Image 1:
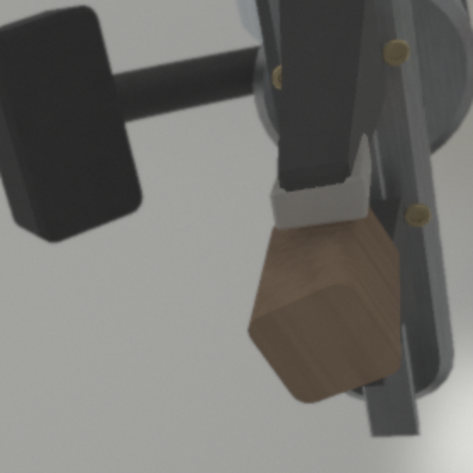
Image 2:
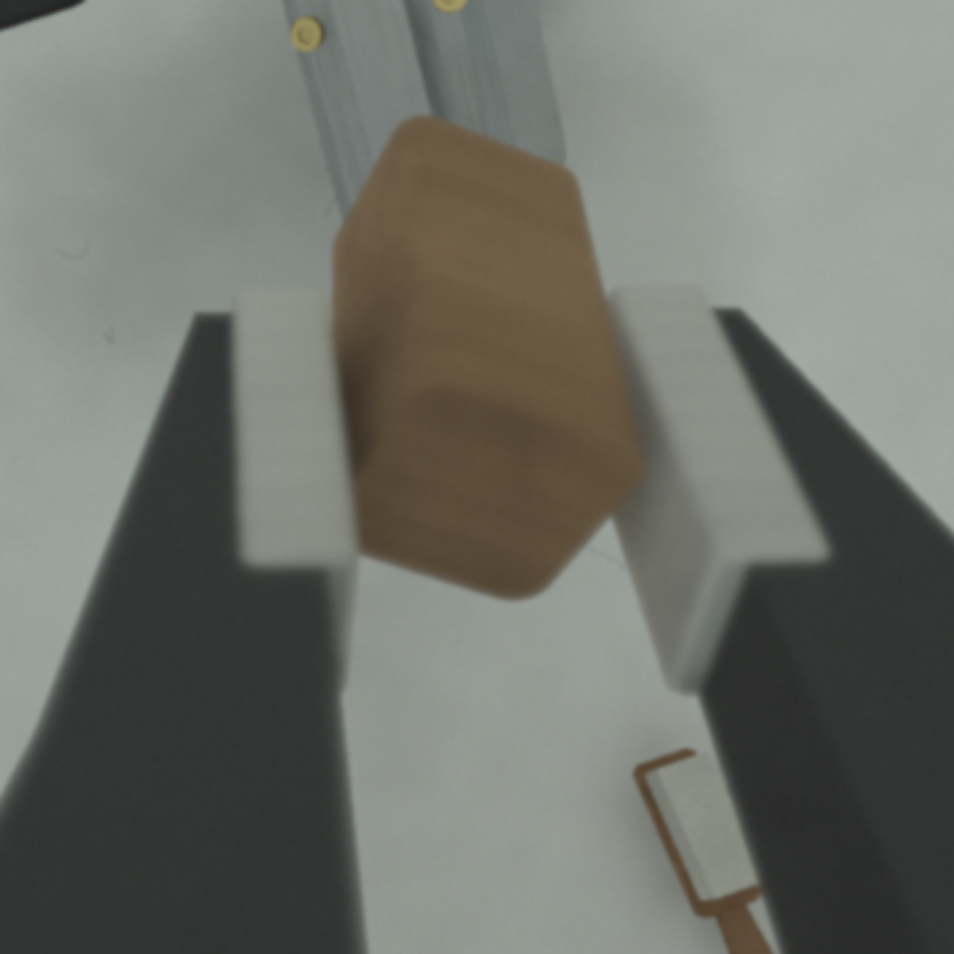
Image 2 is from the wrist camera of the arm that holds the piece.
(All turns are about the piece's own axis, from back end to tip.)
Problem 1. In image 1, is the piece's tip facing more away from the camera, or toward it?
Toward
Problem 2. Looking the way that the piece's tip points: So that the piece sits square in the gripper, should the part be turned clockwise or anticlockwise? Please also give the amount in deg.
21° anticlockwise
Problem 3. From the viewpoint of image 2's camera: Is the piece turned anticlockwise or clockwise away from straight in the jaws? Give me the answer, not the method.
Clockwise
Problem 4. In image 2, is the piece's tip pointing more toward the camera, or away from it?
Away
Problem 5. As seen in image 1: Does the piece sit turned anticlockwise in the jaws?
Yes
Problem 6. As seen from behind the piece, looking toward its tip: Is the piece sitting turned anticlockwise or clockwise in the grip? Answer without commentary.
Clockwise
